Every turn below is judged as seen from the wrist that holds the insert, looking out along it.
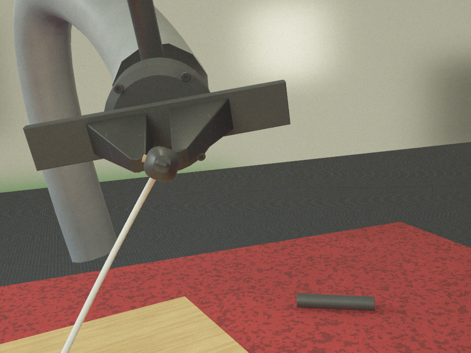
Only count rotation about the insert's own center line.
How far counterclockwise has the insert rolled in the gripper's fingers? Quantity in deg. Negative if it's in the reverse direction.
29
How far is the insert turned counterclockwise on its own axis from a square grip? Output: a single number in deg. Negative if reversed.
29
